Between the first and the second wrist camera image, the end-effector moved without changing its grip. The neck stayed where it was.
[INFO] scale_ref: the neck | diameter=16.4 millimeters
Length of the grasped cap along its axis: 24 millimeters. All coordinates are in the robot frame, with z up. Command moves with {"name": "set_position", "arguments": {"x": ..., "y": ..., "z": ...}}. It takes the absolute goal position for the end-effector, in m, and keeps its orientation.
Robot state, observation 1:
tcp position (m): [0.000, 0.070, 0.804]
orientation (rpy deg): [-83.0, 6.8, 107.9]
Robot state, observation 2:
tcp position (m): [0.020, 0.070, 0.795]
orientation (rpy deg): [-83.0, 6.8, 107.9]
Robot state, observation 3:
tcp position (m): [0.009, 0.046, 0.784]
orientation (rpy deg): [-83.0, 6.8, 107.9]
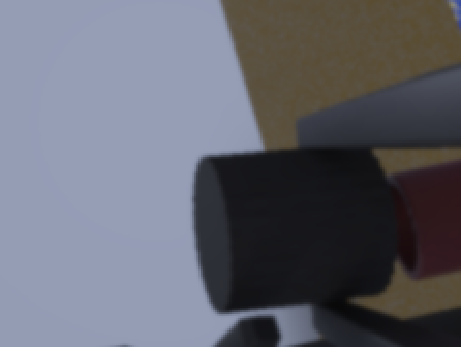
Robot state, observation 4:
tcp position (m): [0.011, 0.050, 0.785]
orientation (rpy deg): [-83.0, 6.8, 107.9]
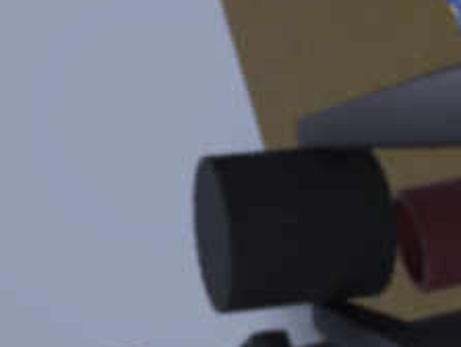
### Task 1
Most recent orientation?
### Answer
[-83.0, 6.8, 107.9]
